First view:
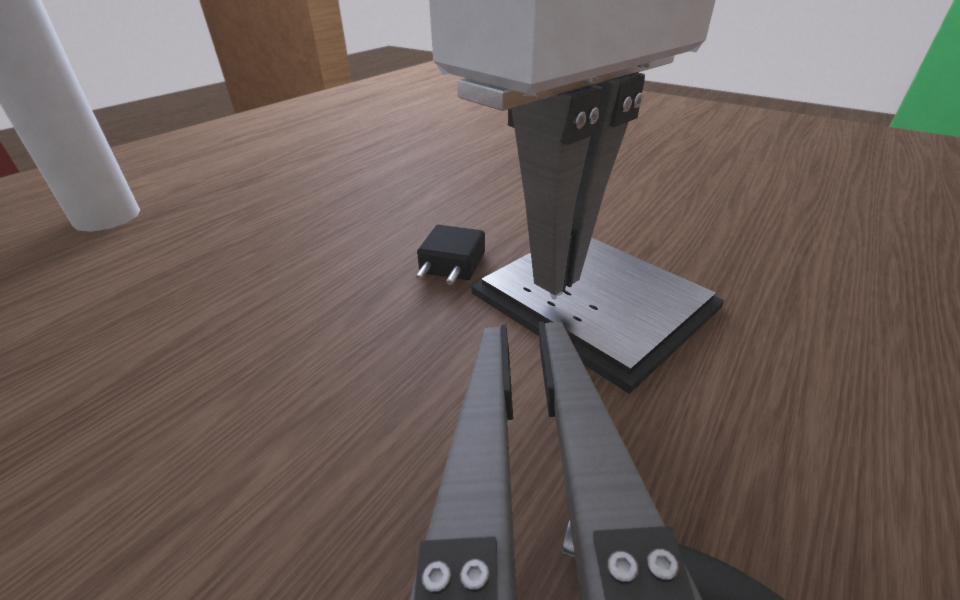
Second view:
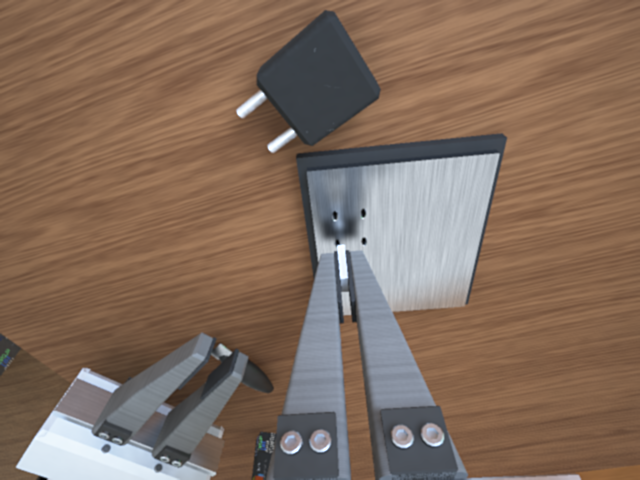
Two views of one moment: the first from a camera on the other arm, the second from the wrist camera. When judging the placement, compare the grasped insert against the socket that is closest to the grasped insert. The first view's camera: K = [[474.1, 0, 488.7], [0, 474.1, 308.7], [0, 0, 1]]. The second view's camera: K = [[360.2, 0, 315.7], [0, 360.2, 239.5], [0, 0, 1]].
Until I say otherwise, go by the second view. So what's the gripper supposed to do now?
Shift the grasped insert 1.6 mm to the left. Then guide it straight in.

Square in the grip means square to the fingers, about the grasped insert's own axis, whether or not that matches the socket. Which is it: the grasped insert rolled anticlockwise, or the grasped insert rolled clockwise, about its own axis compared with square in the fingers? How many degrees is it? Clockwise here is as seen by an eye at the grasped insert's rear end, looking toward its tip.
Unclear from this view: probably between 26° clockwise and 3° anticlockwise. A closer look or another angle would help.
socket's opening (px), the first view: (551, 303)
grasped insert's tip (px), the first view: (553, 298)
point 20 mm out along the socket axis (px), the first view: (554, 272)
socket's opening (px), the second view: (337, 243)
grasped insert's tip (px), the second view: (340, 246)
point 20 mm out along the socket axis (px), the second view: (339, 270)
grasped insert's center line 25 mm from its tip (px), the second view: (344, 280)
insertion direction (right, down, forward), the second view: [-0.01, -0.62, 0.79]
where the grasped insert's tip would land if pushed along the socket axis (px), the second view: (340, 243)
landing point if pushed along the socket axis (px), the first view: (552, 302)
